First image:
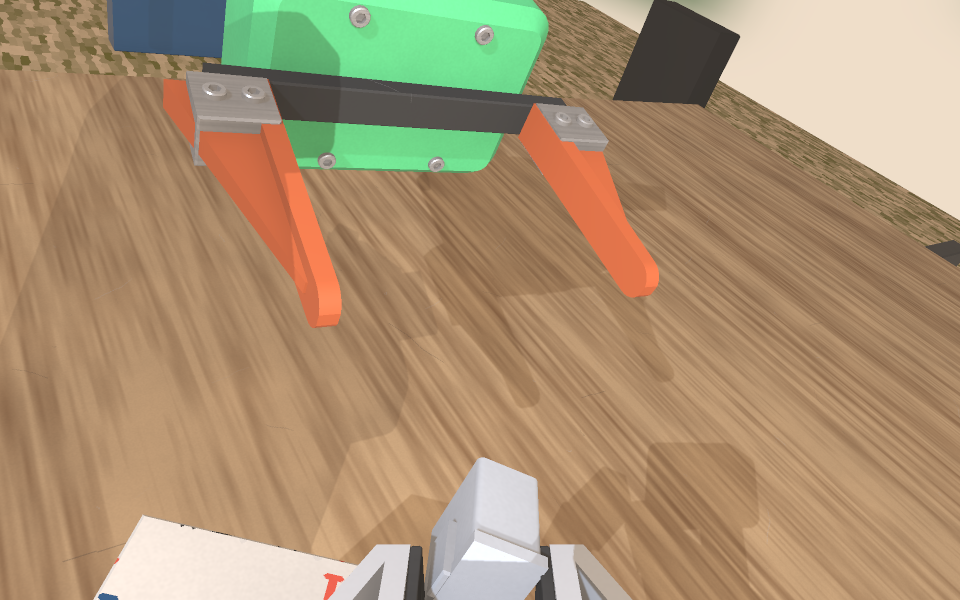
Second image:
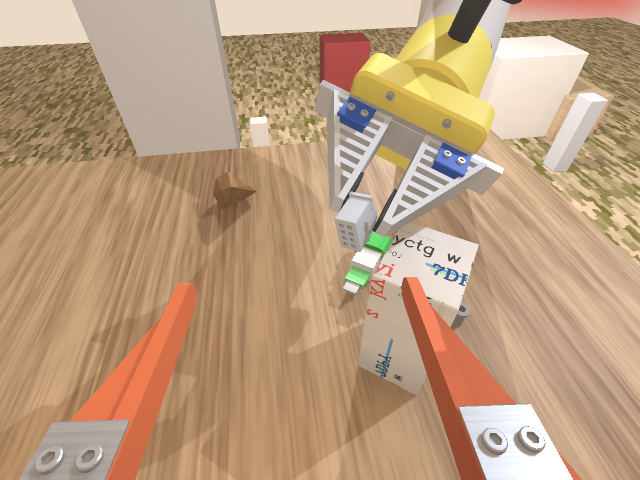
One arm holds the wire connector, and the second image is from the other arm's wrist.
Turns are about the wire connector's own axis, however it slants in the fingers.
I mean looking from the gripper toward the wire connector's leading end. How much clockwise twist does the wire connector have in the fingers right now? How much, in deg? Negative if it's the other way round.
26

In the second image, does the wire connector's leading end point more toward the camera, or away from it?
toward

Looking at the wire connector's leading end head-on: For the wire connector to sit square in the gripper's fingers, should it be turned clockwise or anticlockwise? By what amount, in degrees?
26° clockwise

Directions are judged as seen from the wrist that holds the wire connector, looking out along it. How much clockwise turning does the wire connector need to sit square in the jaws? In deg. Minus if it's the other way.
-26
